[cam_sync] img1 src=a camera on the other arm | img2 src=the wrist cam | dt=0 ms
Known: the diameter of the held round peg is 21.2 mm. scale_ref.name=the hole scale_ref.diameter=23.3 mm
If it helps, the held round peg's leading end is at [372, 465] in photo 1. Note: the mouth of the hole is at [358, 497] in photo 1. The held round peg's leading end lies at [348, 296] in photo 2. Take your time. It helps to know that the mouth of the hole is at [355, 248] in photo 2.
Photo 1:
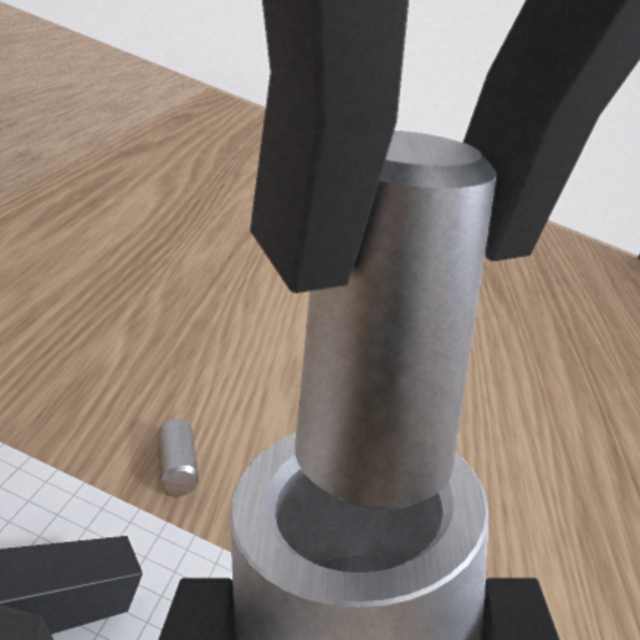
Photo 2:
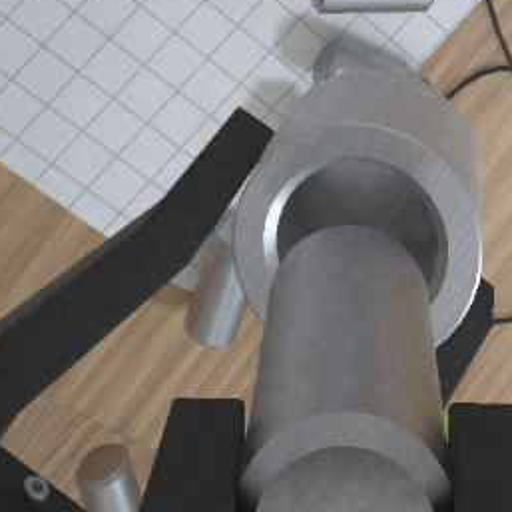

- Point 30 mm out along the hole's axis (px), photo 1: [358, 301]
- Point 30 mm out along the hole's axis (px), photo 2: [324, 365]
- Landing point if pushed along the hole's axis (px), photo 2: [354, 271]
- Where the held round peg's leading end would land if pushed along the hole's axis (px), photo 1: [372, 511]
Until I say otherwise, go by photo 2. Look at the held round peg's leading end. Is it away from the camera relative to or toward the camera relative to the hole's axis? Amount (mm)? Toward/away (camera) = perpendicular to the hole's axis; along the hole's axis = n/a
Away, 3.2 mm
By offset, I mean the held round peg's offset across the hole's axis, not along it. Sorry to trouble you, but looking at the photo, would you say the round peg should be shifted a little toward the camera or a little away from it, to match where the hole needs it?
toward
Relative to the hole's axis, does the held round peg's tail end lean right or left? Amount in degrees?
Right, 7°
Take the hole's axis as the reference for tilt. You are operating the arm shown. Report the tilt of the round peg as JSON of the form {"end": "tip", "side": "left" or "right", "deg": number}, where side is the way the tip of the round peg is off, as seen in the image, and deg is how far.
{"end": "tip", "side": "left", "deg": 7}
